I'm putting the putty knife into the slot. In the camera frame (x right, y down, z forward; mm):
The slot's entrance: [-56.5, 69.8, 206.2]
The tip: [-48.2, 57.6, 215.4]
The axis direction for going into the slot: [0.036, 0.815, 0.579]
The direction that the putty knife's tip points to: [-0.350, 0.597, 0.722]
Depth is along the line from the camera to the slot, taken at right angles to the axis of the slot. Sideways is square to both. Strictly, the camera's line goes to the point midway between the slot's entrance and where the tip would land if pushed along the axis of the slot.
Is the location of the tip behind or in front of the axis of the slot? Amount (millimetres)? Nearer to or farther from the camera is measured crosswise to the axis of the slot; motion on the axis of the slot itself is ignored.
10.0 mm behind
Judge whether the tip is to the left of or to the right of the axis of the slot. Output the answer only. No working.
right
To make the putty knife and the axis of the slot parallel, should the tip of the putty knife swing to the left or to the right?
right
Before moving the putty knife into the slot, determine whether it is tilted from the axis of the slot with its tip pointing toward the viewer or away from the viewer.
away
